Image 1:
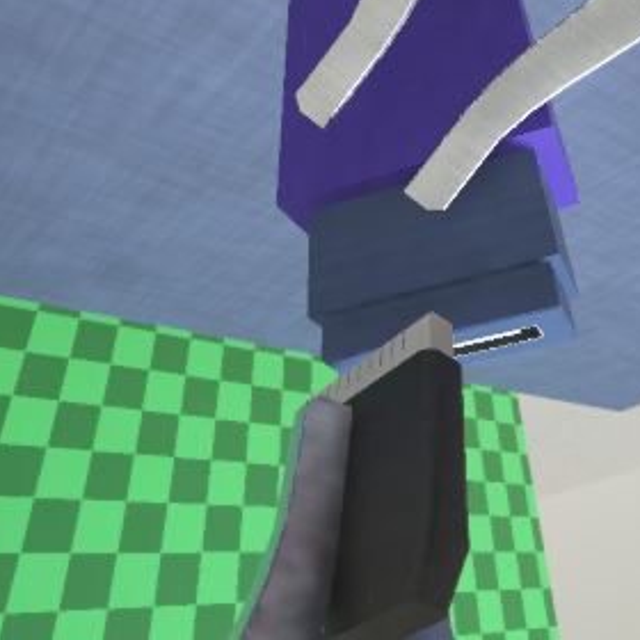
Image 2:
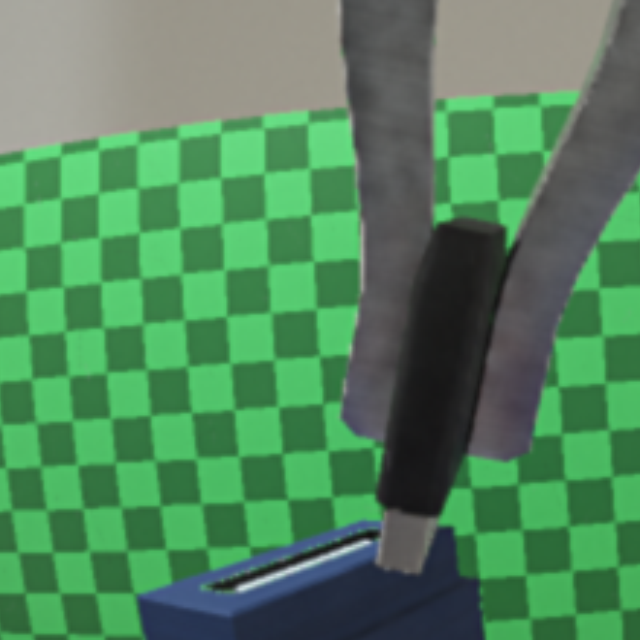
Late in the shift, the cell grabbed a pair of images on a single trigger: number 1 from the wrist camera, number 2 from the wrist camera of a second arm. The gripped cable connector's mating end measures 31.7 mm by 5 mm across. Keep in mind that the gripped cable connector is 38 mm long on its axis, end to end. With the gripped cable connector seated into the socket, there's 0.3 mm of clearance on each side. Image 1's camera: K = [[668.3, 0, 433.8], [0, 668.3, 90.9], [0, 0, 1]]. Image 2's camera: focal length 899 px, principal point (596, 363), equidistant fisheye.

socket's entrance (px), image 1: (452, 351)
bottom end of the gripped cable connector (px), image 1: (377, 363)
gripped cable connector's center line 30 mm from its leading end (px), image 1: (360, 565)
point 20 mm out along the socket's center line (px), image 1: (466, 477)
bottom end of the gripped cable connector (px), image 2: (418, 521)
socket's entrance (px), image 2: (308, 557)
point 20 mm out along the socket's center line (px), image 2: (292, 399)
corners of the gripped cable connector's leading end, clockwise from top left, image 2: (419, 479), (452, 486), (418, 576), (375, 566)
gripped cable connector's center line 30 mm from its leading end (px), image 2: (461, 292)
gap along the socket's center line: 3 mm
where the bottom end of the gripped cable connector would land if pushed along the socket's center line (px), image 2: (421, 544)
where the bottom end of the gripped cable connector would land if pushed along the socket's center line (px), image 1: (376, 345)

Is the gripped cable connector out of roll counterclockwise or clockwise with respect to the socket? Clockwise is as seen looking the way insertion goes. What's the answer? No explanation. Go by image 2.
counterclockwise

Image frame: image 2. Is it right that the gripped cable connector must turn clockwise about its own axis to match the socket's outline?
yes

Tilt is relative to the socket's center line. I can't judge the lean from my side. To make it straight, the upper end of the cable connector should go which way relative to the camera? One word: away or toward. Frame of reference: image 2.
away

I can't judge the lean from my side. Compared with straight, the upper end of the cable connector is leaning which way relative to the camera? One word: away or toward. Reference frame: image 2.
toward

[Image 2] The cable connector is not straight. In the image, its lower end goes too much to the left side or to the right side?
left

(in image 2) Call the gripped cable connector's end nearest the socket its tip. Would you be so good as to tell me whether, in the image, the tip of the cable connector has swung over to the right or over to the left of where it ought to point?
It has swung 14° over to the left.

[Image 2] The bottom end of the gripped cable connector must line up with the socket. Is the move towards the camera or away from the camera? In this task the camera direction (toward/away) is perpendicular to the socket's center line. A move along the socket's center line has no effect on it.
towards

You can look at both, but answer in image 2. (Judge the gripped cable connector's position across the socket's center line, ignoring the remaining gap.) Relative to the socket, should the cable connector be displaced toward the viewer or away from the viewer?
Toward the viewer

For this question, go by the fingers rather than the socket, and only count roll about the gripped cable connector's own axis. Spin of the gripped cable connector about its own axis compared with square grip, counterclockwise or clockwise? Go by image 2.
clockwise
